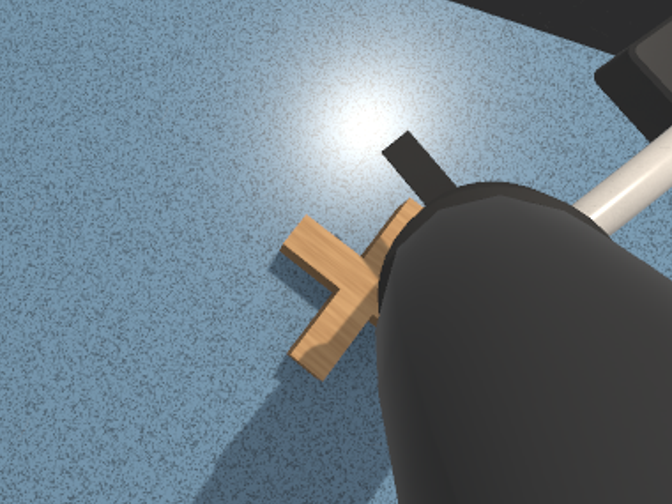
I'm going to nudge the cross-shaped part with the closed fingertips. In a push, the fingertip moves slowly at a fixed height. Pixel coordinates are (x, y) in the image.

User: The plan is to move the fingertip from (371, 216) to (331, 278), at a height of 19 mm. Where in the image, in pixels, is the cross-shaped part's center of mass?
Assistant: (362, 288)

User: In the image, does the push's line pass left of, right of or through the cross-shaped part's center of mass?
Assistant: Left of it

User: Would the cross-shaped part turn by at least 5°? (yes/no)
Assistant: yes
